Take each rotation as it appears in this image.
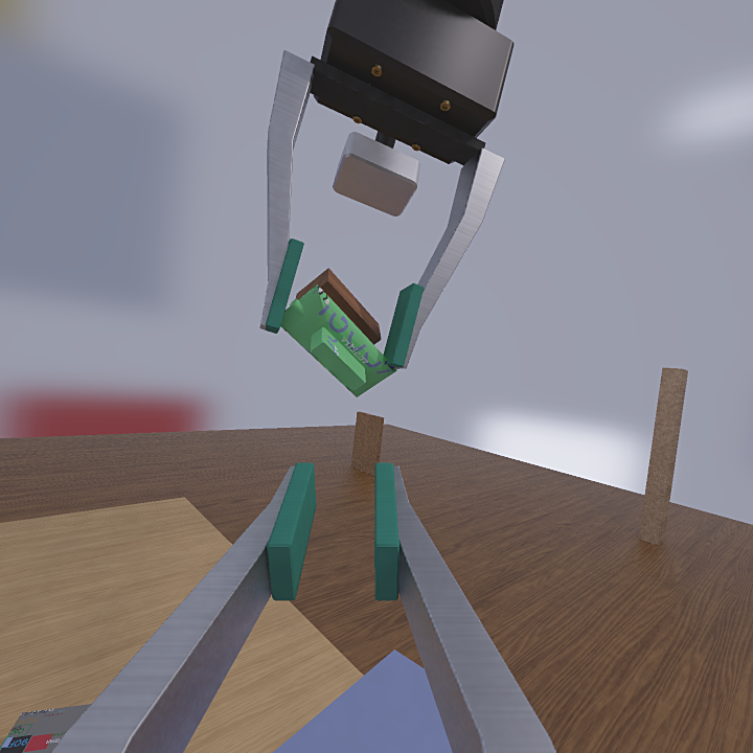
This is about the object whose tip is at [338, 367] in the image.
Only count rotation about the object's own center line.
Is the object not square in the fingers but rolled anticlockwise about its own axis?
No
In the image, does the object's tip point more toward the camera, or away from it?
Toward
